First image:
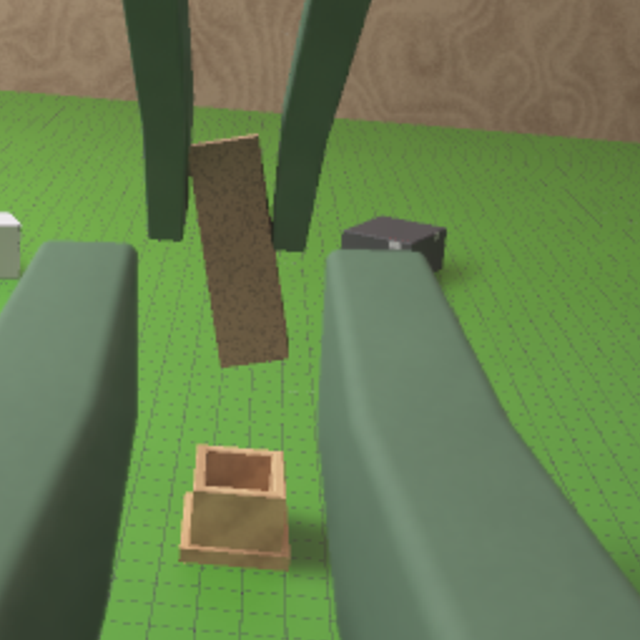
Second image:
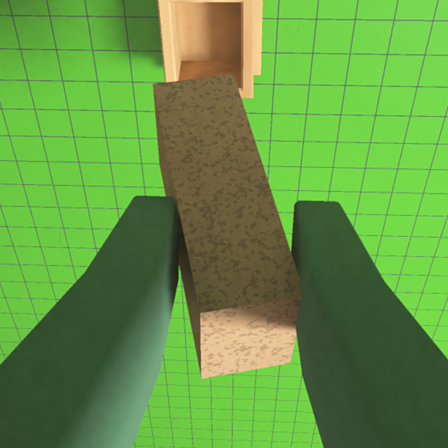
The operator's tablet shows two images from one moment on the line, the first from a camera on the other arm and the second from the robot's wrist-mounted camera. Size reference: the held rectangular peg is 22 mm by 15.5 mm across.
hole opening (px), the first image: (240, 469)
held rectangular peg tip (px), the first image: (255, 354)
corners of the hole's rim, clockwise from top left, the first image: (208, 449), (272, 454), (274, 490), (206, 485)
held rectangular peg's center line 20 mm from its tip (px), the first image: (243, 269)
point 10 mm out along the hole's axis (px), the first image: (243, 429)
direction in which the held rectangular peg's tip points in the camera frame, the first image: [0.15, 0.98, 0.13]
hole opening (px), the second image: (207, 48)
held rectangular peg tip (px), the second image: (194, 121)
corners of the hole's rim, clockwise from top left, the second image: (170, 3), (241, 3), (241, 89), (177, 89)
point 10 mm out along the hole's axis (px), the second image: (205, 71)
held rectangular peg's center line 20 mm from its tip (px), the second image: (213, 196)
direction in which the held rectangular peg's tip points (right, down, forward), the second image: [-0.19, -0.78, 0.60]
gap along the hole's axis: 29 mm
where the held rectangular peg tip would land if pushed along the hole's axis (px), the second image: (202, 47)
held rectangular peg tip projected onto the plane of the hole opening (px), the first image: (245, 470)

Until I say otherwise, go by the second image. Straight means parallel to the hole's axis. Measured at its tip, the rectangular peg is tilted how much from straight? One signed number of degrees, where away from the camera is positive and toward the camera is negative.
-6.2°

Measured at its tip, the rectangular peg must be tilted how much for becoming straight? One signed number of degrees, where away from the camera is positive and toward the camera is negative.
+6.2°

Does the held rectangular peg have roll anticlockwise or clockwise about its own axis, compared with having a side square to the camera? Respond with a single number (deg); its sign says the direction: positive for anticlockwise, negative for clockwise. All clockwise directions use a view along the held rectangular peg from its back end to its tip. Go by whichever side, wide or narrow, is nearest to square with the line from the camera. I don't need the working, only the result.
-9.4

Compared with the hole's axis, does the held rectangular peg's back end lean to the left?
no

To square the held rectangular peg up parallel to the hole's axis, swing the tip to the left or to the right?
right

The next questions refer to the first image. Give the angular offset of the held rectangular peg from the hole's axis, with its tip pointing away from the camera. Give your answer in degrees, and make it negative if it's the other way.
-7.6

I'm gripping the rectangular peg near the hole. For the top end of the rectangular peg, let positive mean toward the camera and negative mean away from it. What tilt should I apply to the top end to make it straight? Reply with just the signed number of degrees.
7.6
